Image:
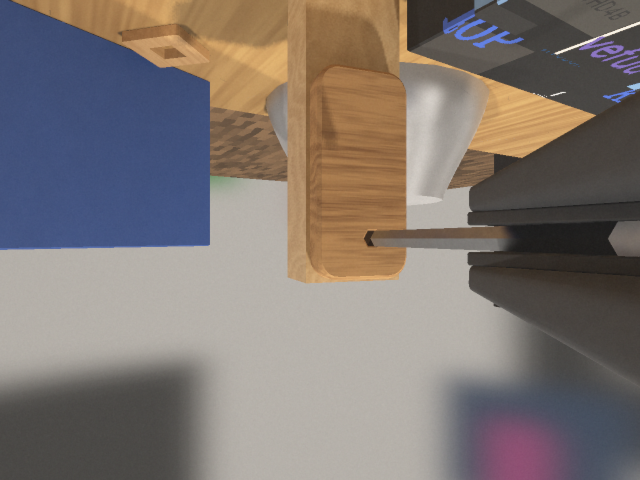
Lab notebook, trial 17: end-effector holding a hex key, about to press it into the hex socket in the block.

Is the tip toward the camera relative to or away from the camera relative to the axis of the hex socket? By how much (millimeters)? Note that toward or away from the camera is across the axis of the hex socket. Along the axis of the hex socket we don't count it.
Toward, 3.5 mm
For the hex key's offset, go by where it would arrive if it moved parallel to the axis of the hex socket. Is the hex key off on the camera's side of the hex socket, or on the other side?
the camera's side
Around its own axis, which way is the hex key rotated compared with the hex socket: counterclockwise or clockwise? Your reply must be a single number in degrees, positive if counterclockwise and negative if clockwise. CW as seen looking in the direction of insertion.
0
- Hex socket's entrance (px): (372, 238)
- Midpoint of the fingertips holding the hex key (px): (499, 238)
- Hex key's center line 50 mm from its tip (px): (555, 238)
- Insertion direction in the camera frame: [-0.35, 0.00, 0.94]
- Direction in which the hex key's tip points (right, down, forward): [-0.35, 0.00, 0.94]
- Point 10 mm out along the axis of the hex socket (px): (391, 238)
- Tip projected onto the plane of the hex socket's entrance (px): (361, 238)
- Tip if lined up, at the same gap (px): (390, 238)
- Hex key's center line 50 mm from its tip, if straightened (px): (555, 238)
